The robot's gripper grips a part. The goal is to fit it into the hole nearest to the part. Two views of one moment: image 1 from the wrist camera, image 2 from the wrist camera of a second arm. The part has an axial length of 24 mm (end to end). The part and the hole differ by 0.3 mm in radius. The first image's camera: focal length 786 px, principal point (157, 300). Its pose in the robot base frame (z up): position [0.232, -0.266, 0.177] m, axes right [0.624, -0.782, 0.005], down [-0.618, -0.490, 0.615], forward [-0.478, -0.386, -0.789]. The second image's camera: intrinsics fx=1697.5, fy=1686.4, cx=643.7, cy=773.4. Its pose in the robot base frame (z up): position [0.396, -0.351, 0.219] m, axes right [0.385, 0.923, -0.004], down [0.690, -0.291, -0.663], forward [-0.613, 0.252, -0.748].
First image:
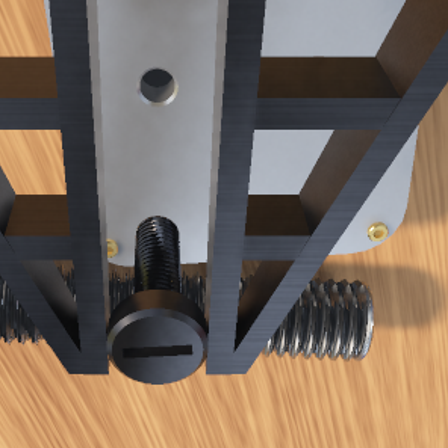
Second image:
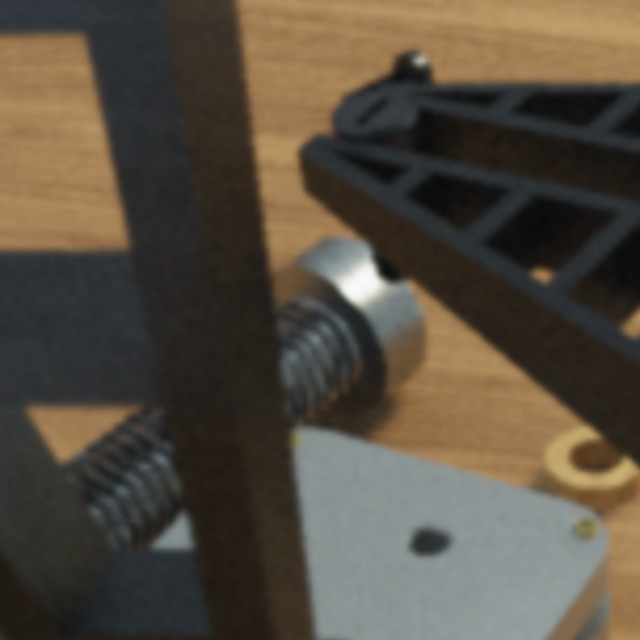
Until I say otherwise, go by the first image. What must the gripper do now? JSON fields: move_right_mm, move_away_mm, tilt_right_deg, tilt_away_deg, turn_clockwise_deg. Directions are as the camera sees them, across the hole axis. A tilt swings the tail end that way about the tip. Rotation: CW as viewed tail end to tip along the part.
{"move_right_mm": 0.2, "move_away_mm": -0.1, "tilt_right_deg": 0, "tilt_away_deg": 0, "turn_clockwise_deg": 0}

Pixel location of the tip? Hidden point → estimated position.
(157, 233)

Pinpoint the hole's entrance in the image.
(157, 87)

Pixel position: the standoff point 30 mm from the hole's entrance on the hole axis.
(158, 164)

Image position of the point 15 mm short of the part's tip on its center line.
(157, 301)

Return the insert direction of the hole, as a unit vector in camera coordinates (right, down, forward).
[0.00, -0.61, 0.79]

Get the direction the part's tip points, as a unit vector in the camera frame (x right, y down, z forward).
[0.00, -0.61, 0.79]

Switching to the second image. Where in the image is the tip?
(393, 273)

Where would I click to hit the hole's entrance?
(428, 540)

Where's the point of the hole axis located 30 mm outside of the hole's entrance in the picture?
(408, 388)

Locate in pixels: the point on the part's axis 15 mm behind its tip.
(381, 175)

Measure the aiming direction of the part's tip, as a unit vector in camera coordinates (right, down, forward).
[0.00, 0.67, 0.75]

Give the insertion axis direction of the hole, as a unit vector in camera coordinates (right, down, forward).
[0.00, 0.66, 0.75]

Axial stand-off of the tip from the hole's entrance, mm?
49 mm

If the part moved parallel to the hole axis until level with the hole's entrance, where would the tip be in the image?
(428, 539)

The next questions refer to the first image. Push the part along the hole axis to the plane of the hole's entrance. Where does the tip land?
(156, 87)

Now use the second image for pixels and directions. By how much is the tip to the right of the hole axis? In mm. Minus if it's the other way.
0
